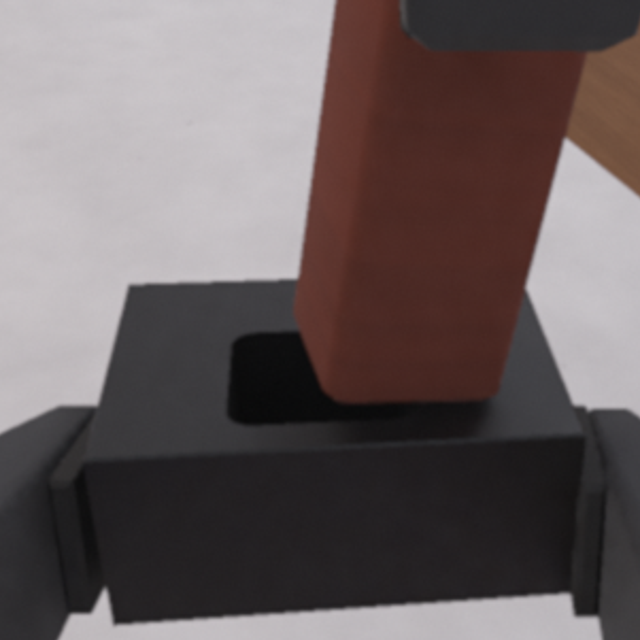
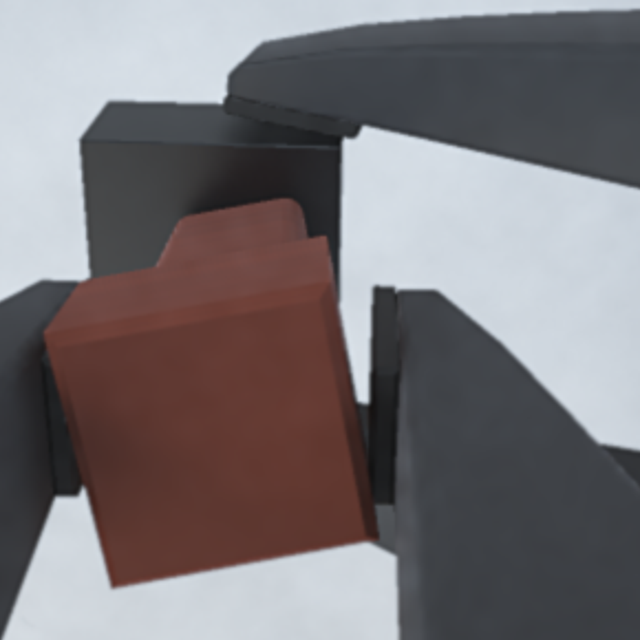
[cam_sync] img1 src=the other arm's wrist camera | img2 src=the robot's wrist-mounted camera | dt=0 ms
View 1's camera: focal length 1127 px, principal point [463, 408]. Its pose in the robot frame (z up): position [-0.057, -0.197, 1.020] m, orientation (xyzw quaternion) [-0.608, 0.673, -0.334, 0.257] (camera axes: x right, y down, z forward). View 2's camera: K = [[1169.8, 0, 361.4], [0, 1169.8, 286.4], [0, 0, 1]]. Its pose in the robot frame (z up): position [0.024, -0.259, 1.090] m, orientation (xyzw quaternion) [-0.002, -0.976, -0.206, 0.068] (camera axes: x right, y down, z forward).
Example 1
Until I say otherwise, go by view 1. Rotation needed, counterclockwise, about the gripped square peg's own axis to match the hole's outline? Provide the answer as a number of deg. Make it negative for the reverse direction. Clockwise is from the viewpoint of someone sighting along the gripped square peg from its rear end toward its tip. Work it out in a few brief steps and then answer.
Across its tip, its midline runs from [316, 358] to [465, 356]
Matched to the hole, that would run from [314, 349] to [468, 365]
So it's rolled about 11° counterclockwise
=> -11
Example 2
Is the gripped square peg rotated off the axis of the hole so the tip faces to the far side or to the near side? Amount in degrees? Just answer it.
2° to the far side
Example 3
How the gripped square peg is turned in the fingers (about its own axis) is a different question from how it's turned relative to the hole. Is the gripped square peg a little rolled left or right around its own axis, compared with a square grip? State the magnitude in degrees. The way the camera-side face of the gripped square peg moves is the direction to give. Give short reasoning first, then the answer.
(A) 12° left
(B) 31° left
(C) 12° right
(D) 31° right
Across its tip, its midline runs from [316, 358] to [465, 356]
Square in the fingers, that would run from [314, 349] to [468, 365]
So it's rolled about 12° right
=> C
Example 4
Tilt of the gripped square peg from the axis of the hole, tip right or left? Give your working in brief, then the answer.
Tip at [392, 357]
20 mm back along its center line: [435, 137]
If it were straight, that would be at [391, 130]
The difference has a component of 43.3 px right
At about 13.1 px/mm, that's 43.3 / 13.1 = 3.3 mm
Its rear end leans asin(3.3 / 20) = 9° that way, so its tip points left
=> left
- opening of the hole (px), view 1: [320, 373]
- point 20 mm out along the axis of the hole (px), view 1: [311, 149]
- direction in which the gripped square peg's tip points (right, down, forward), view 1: [-0.20, 0.81, 0.55]
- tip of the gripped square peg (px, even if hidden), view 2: [248, 267]
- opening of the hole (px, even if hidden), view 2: [245, 308]
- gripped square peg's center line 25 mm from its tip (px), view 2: [237, 329]
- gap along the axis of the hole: 1.6 mm
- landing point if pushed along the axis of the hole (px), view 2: [250, 262]
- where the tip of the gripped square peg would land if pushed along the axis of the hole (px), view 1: [392, 373]
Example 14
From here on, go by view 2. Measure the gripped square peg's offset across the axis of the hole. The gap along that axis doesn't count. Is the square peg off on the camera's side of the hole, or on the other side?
the camera's side
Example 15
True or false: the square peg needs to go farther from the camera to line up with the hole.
True
